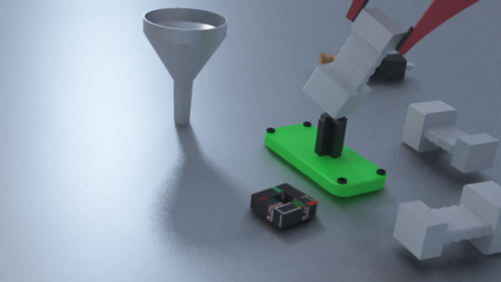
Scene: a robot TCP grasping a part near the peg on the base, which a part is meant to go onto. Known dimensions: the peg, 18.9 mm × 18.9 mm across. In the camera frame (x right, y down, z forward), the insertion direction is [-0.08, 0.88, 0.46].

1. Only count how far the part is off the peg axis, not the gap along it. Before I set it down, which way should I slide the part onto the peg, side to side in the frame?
Right
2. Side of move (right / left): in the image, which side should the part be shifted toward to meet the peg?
Right
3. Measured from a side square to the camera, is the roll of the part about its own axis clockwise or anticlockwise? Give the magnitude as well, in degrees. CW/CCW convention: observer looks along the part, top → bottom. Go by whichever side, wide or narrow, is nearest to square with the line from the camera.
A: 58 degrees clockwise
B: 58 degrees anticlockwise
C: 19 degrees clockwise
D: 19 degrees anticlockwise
C
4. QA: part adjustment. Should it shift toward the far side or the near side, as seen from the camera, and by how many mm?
Near side, 4.8 mm
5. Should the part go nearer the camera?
Yes
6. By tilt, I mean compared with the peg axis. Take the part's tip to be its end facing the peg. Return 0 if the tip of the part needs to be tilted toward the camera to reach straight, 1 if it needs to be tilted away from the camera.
0
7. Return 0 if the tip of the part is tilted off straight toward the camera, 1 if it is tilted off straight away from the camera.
1
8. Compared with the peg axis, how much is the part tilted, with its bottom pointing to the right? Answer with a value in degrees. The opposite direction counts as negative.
-25
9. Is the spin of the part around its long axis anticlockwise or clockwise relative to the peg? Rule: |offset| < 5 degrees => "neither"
Anticlockwise
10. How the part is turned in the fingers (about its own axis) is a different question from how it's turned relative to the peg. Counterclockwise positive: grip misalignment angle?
-22°
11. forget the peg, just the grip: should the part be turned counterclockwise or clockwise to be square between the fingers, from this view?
counterclockwise
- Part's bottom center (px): [329, 100]
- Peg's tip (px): [333, 116]
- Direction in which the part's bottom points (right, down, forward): [-0.47, 0.69, 0.55]
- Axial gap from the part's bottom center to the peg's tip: 8.3 mm
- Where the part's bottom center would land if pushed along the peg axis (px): [327, 112]
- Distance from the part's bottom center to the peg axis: 6.3 mm
